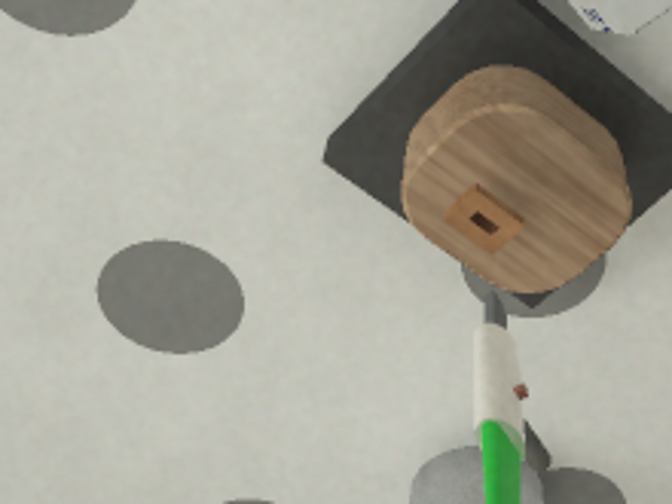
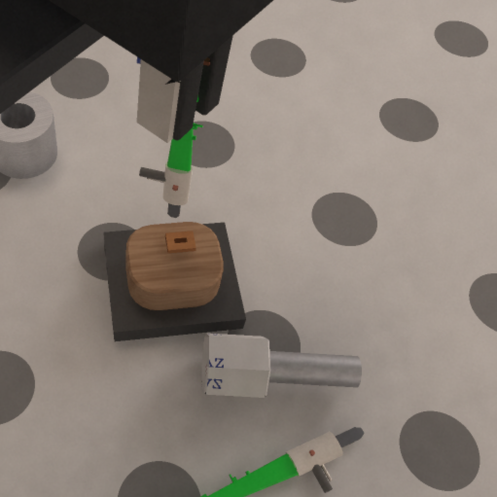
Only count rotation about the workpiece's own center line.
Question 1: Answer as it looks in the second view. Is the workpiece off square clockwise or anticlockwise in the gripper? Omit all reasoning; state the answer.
Anticlockwise

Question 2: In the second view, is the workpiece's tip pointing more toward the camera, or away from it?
Away

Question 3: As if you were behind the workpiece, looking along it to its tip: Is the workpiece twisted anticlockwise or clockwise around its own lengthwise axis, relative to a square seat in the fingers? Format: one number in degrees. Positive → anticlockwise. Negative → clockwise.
26.1

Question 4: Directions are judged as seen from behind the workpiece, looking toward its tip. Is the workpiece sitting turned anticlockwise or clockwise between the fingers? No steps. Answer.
Anticlockwise

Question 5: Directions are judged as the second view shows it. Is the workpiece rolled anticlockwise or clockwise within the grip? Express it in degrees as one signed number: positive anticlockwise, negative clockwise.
26.1
